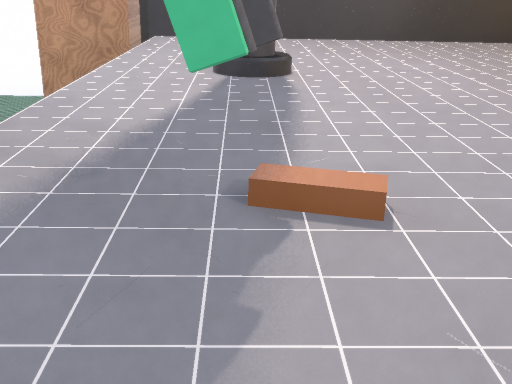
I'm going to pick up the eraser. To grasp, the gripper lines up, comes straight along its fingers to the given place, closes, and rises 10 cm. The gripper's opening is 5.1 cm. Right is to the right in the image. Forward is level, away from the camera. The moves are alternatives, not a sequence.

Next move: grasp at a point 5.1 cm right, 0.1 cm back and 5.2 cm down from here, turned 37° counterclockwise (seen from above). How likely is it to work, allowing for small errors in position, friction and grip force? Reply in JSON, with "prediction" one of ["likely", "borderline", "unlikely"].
{"prediction": "unlikely"}

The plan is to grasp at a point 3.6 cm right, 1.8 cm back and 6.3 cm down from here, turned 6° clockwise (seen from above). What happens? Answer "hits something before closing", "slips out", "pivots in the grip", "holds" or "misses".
hits something before closing

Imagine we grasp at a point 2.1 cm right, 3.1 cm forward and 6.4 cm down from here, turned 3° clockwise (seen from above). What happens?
A finger hits the eraser on the way in.

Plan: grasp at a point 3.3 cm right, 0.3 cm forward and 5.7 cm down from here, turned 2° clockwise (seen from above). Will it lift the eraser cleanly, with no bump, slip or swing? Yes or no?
Yes

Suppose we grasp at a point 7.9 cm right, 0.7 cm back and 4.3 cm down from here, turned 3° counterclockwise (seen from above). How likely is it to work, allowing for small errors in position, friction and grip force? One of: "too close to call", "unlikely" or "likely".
unlikely

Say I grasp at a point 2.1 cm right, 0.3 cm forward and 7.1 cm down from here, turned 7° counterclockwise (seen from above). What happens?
A finger hits the table on the way in.

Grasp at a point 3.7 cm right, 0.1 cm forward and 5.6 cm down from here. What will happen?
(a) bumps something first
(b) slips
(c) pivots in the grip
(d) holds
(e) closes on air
d

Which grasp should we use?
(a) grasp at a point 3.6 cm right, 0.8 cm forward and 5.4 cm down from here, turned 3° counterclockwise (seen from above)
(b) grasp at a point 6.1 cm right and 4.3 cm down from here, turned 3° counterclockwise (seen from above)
(a)
